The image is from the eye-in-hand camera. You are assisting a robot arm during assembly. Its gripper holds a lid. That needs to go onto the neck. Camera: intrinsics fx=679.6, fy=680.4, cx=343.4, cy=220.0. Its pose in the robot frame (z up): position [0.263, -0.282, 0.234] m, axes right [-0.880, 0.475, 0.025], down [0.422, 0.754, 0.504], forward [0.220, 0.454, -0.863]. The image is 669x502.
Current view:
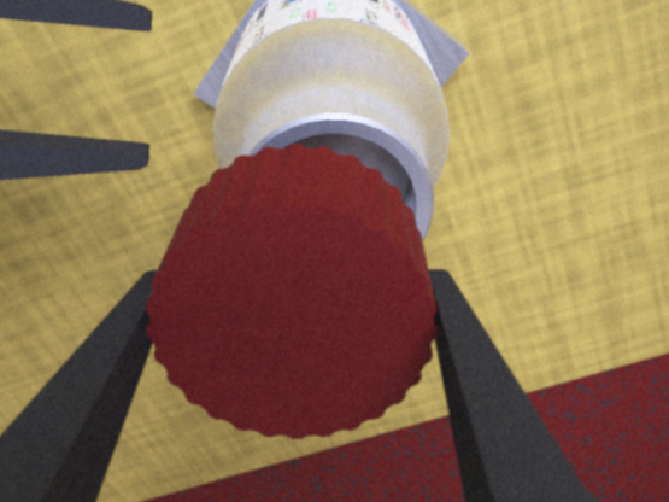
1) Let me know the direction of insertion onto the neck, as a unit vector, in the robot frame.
[0.00, 0.00, -1.00]

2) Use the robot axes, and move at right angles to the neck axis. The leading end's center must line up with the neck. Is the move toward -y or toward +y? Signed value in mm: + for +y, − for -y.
2

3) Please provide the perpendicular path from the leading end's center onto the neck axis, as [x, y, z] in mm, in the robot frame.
[-6.7, 1.8, 0.0]

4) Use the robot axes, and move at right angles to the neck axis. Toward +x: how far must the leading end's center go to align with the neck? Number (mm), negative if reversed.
-7

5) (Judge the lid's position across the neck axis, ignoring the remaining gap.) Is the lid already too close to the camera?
No

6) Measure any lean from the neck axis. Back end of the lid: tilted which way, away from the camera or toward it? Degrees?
Toward the camera, 2.3°

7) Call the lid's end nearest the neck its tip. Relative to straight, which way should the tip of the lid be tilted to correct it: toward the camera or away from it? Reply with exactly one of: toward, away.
toward

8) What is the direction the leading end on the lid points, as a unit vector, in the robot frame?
[0.00, 0.05, -1.00]
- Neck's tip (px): x=333, y=210
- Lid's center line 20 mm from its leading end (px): x=293, y=319
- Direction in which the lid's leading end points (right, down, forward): [0.00, -0.47, 0.88]
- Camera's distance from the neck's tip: 14.9 cm
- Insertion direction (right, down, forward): [-0.03, -0.50, 0.86]

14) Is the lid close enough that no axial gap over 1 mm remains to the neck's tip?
No
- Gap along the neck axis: 16 mm
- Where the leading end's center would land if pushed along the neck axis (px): x=302, y=217
